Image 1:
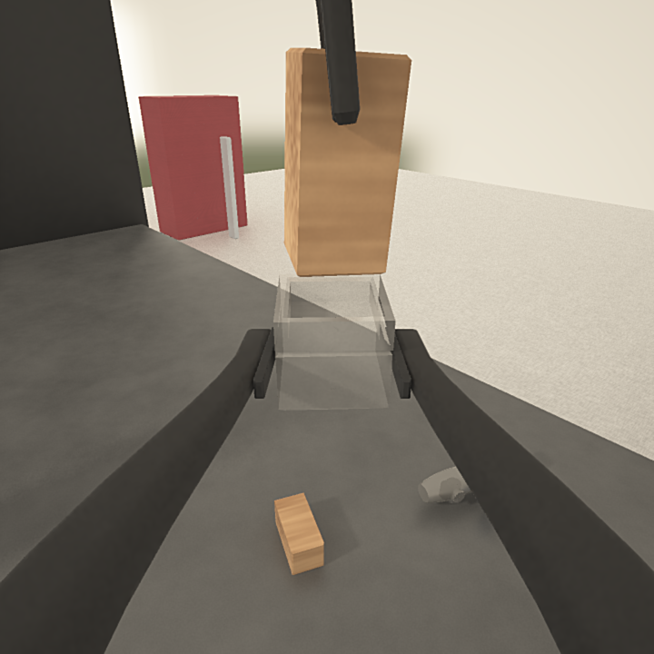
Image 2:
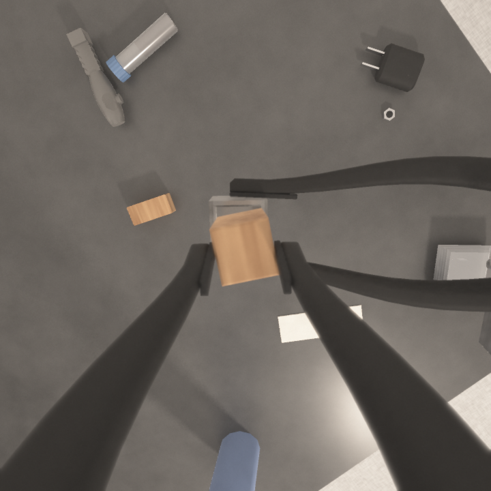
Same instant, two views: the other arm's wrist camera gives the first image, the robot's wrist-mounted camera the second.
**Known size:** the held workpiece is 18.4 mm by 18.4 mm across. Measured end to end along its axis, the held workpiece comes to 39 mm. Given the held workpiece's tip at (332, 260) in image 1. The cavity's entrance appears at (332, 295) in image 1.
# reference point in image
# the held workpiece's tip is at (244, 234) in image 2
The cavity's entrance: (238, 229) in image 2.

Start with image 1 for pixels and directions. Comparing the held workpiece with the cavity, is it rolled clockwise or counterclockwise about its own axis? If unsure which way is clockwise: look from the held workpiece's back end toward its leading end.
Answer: Counterclockwise
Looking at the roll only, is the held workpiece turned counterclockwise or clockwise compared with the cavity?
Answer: Counterclockwise
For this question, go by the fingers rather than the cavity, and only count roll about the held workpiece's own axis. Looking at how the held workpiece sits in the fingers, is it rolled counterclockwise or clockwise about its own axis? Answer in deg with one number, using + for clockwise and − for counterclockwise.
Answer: -10
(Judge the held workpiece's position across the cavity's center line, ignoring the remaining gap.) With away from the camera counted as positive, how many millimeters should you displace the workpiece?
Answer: 2.2 mm
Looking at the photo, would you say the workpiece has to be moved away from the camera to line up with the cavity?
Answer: Yes
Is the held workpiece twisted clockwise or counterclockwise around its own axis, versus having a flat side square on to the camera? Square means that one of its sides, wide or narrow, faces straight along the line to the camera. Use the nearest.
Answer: Counterclockwise
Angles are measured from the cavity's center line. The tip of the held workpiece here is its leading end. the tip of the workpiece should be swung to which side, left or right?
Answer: right
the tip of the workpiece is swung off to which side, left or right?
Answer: left
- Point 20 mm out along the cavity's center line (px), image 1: (332, 208)
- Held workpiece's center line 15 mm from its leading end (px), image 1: (336, 190)
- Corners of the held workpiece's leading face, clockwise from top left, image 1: (287, 247), (359, 245), (381, 274), (299, 277)
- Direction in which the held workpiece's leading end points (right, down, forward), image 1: [-0.06, 0.87, 0.49]
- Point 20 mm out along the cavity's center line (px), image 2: (238, 239)
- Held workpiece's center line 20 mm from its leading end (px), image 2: (244, 242)
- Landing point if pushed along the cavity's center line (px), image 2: (244, 229)
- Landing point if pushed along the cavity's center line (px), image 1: (331, 299)
